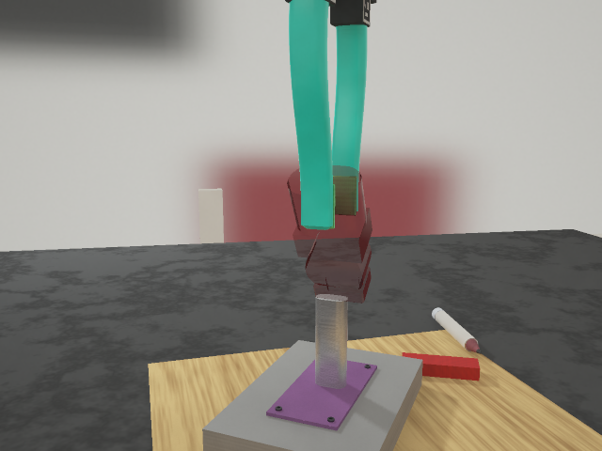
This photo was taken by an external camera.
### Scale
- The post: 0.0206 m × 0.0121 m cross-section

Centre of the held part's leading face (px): (343, 287)
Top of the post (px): (331, 297)
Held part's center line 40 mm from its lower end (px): (335, 240)
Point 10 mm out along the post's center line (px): (331, 282)
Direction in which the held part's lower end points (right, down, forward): [0.17, 0.74, 0.65]
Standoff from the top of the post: 6.6 mm
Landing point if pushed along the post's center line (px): (343, 297)
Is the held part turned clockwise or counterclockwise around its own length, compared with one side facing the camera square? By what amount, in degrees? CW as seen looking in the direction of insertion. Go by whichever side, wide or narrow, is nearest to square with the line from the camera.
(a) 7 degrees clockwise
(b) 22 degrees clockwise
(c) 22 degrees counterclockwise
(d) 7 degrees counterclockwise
b
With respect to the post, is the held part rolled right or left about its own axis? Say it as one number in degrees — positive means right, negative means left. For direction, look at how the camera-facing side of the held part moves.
+2
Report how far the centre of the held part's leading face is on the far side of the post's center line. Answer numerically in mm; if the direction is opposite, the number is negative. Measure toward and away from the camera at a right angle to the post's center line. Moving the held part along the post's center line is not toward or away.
+1.2
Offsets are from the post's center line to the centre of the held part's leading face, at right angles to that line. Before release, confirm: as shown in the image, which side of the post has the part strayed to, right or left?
Right
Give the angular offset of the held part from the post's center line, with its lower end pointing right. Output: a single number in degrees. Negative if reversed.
+8
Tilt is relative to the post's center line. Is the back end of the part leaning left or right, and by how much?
Left, 8°
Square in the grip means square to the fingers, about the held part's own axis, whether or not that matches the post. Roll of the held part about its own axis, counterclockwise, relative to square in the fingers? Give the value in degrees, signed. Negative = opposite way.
0
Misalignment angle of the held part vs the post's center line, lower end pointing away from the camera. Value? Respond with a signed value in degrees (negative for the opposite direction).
+31
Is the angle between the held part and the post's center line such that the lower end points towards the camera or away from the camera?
Away
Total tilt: 32 degrees
